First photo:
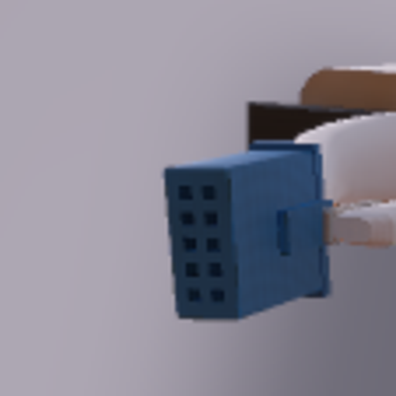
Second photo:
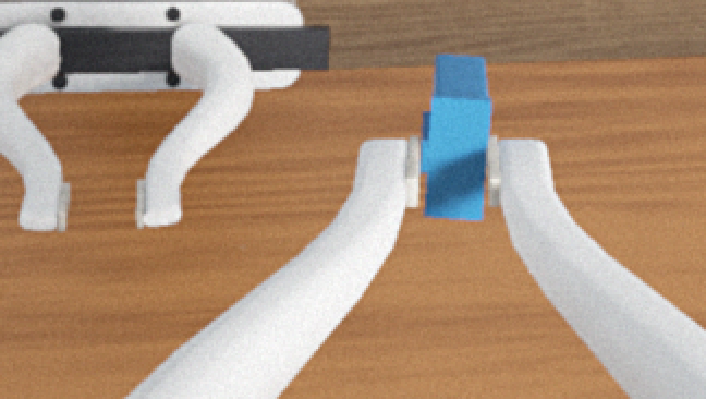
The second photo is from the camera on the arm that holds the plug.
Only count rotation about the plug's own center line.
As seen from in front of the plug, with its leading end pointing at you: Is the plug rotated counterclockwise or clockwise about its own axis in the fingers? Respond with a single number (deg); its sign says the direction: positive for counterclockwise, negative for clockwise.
4
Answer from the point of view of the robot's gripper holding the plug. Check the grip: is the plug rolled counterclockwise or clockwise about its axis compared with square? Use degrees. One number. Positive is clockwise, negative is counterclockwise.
4
